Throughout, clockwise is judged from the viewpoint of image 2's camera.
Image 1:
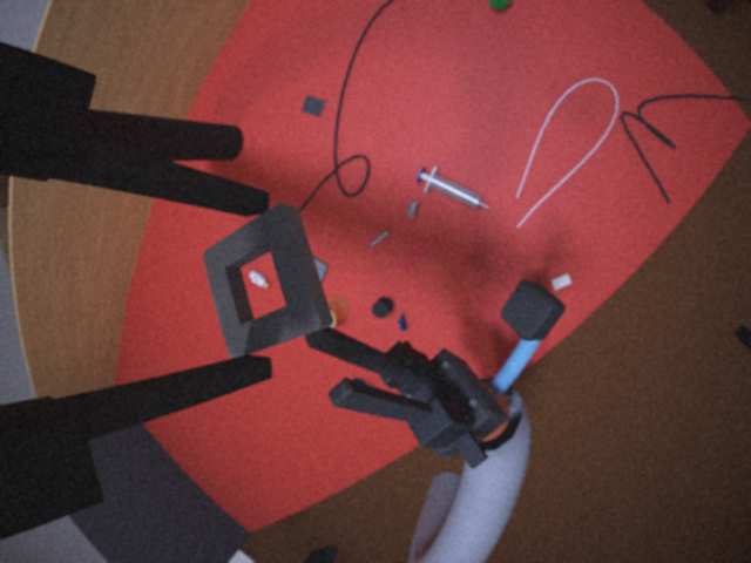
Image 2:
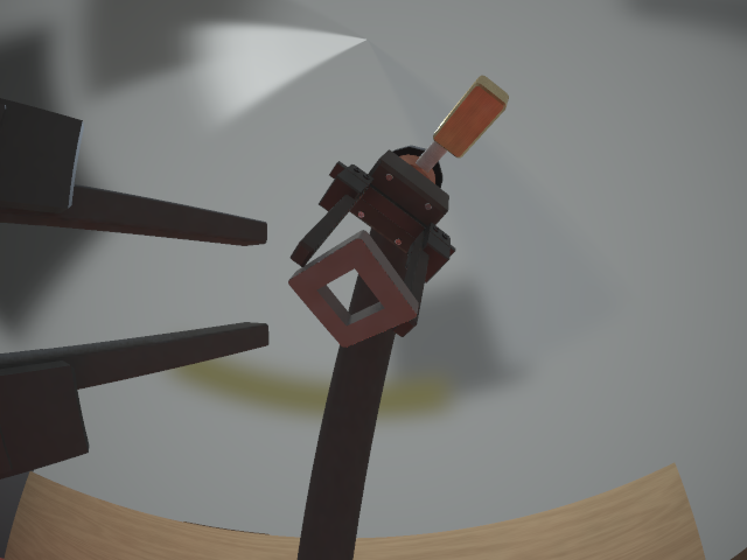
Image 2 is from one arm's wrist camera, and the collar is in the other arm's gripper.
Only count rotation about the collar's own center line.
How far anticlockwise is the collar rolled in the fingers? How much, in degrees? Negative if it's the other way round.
-19
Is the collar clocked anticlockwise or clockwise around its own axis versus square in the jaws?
Clockwise
